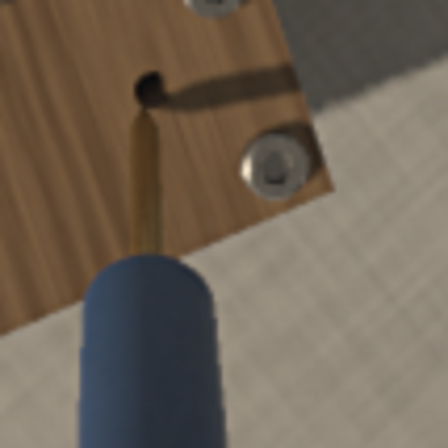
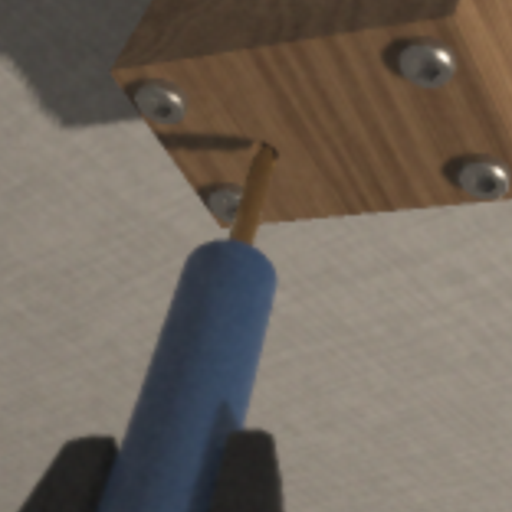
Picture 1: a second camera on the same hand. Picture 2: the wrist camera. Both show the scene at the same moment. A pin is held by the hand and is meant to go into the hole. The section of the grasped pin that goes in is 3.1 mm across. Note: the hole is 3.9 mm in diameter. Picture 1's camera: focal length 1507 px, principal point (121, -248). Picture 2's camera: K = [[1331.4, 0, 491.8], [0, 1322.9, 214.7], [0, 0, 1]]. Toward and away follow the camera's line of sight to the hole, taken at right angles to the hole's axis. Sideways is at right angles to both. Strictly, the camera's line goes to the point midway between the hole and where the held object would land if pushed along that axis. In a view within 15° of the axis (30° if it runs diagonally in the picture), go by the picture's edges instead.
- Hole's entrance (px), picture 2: (264, 152)
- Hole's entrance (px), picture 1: (152, 90)
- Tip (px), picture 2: (268, 145)
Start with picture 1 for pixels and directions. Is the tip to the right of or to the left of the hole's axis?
Left
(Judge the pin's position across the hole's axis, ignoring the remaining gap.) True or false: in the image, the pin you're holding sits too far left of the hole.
True
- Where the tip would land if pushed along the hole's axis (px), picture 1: (142, 107)
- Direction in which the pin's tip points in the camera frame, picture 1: [0.00, -0.29, 0.96]
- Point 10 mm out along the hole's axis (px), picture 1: (177, 115)
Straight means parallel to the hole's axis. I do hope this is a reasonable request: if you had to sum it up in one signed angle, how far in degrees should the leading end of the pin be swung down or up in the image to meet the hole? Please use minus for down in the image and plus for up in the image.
-16°
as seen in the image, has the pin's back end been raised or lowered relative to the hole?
it's been lowered.
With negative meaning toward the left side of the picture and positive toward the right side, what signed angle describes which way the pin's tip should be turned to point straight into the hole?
-12°
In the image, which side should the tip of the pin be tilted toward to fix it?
Left
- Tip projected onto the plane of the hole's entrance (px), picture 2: (269, 144)
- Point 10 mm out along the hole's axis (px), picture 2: (239, 205)
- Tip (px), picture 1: (143, 108)
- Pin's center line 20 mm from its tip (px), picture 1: (146, 226)
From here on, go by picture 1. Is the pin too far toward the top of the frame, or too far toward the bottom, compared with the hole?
Too far toward the bottom
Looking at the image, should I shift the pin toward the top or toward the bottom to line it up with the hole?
Shift it toward the top of the image.
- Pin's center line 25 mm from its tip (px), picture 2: (238, 247)
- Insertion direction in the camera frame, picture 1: [-0.22, -0.01, 0.98]
